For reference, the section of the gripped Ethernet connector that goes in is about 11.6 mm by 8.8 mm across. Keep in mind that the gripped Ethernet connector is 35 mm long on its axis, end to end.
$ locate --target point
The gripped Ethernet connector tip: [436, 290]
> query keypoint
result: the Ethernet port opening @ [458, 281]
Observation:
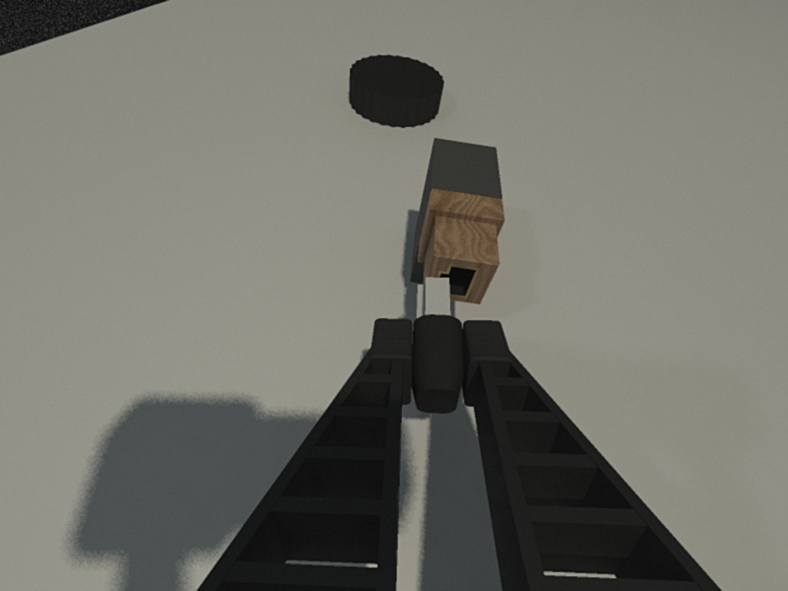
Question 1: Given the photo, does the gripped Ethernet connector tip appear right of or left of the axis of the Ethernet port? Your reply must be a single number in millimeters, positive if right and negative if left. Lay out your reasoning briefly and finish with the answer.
Tip at [436, 290], Ethernet port at [458, 281]
Gap along the axis ≈ 0.4 mm
Pushed straight in, it lands at [436, 289]
Its miss has a component of 22.3 px left
Scale that way ≈ 3.47 px/mm
Offset = 22.3 / 3.47 = 6.4 mm
=> -6.4
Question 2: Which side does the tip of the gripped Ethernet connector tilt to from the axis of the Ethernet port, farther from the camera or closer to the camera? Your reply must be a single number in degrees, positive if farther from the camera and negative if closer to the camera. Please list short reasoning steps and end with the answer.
Tip at [436, 290]
30 mm back along its center line: [436, 383]
If it were straight, that would be at [432, 384]
The difference has a component of 0.9 px closer to the camera
At about 1.8 px/mm, that's 0.9 / 1.8 = 0.5 mm
Its rear end leans asin(0.5 / 30) = 1° that way, so its tip points farther from the camera
=> 1
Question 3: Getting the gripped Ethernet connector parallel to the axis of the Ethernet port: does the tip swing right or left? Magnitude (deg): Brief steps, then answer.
Tip at [436, 290]
30 mm back along its center line: [436, 383]
If it were straight, that would be at [432, 384]
The difference has a component of 4.3 px right
At about 4.07 px/mm, that's 4.3 / 4.07 = 1.1 mm
Its rear end leans asin(1.1 / 30) = 2° that way, so its tip points left
=> 2° right
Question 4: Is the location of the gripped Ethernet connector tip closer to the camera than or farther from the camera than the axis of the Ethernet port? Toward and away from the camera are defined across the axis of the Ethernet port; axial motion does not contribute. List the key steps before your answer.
Tip at [436, 290], Ethernet port at [458, 281]
Gap along the axis ≈ 0.4 mm
Pushed straight in, it lands at [436, 289]
Its miss has a component of 7.6 px farther from the camera
Scale that way ≈ 2.2 px/mm
Offset = 7.6 / 2.2 = 3.5 mm
=> Farther
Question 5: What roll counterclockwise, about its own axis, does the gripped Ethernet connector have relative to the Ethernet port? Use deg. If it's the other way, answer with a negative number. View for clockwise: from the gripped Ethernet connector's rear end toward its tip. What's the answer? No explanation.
8
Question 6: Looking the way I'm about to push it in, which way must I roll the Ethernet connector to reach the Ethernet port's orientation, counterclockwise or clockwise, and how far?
Clockwise, 8°.
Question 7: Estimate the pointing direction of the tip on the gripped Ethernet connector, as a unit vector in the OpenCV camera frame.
[0.06, -0.77, 0.63]
